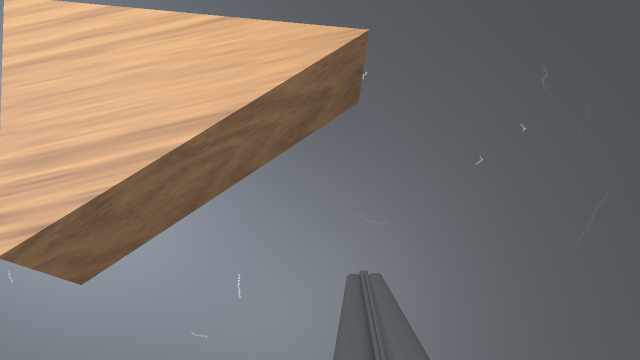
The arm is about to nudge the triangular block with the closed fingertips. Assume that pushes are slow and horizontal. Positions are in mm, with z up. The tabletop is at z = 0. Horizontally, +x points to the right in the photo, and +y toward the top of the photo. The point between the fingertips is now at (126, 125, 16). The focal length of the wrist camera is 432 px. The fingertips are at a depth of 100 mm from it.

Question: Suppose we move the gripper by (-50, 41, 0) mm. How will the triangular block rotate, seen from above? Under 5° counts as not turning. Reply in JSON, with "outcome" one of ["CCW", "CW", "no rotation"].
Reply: {"outcome": "no rotation"}

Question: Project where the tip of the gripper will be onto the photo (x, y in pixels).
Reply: (170, 141)

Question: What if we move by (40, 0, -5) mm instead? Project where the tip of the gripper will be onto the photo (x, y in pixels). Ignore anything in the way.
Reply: (527, 298)

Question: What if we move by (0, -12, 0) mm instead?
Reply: (365, 352)

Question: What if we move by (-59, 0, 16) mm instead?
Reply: (74, 284)

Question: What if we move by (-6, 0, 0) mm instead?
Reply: (337, 295)

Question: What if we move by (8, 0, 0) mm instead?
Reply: (397, 295)
